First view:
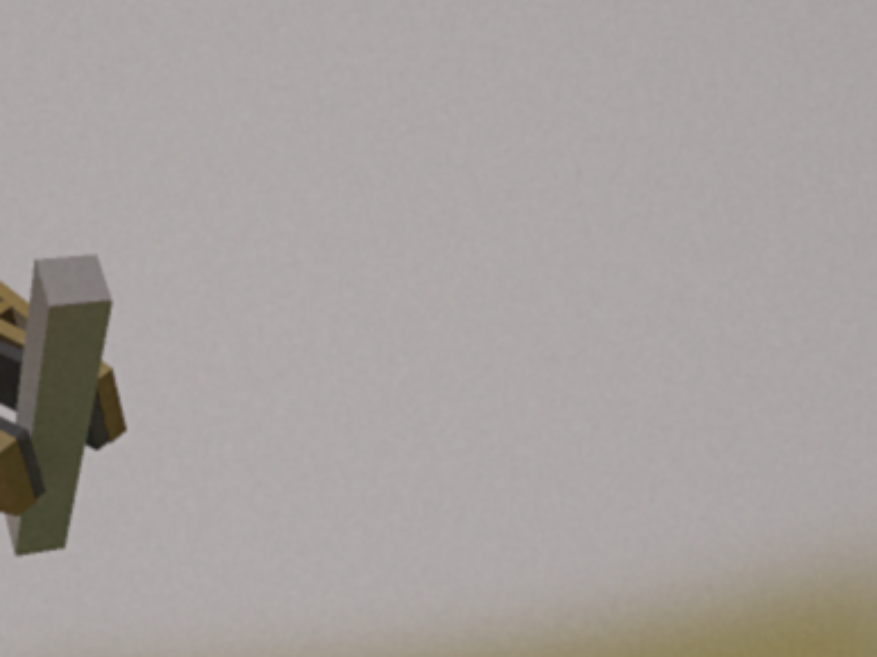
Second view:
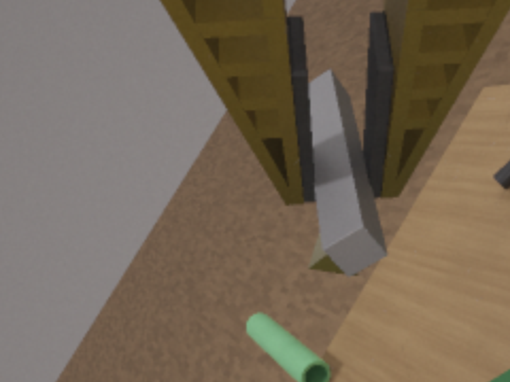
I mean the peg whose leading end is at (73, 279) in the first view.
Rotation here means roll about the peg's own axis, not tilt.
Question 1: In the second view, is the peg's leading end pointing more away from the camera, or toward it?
Away

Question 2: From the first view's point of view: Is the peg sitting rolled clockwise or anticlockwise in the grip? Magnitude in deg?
Clockwise, 32°

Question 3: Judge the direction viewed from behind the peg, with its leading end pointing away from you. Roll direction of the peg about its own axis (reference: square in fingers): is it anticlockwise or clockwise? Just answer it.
Anticlockwise
